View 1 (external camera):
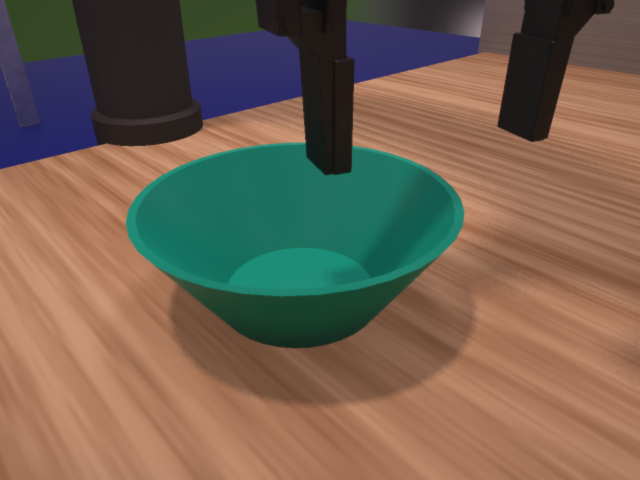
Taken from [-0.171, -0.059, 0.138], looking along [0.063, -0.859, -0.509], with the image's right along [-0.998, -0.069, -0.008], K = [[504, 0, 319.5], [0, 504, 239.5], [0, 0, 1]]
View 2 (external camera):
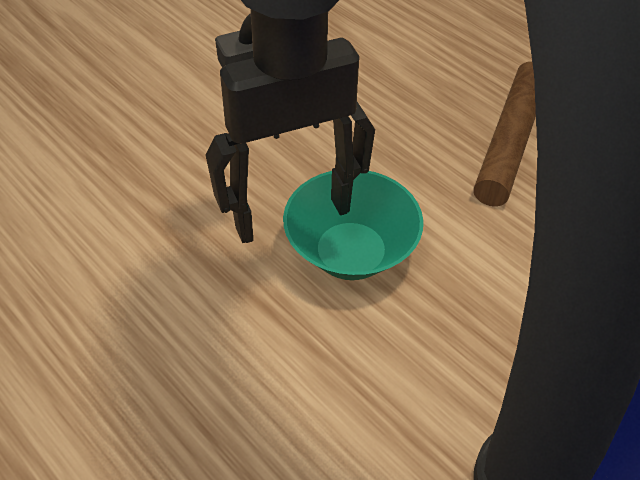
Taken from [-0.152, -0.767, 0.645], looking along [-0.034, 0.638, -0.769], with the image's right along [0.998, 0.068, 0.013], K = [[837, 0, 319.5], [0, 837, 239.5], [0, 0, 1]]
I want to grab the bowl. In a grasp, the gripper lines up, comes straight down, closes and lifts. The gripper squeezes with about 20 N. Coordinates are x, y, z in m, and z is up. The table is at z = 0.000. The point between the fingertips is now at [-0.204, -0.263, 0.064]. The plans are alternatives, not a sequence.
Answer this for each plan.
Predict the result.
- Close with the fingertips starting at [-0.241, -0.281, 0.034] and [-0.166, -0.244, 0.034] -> It swings in the fingers, since they grip too far from its center of mass.
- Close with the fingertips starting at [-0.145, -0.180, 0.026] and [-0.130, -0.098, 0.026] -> A finger hits the bowl on the way in.
